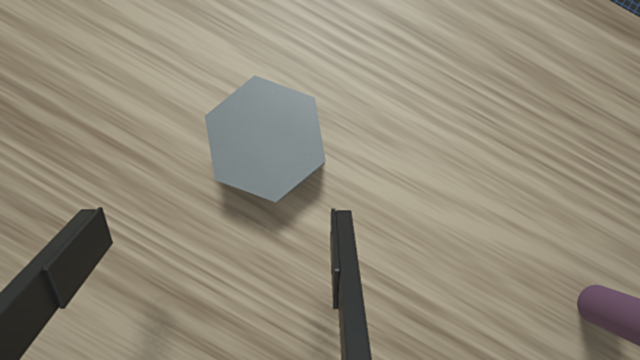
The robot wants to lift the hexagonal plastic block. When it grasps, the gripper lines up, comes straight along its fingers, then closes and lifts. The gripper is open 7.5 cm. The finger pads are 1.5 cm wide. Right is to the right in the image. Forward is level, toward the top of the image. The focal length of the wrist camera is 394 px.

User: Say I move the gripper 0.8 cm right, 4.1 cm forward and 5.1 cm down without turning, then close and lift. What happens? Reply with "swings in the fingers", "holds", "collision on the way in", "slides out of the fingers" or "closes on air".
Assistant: holds

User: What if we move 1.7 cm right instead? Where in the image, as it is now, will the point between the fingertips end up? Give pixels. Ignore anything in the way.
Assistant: [268, 225]

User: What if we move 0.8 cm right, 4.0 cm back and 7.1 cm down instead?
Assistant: [267, 291]

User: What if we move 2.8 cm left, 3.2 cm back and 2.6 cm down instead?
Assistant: [163, 300]

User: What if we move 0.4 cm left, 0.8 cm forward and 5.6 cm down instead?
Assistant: [239, 198]
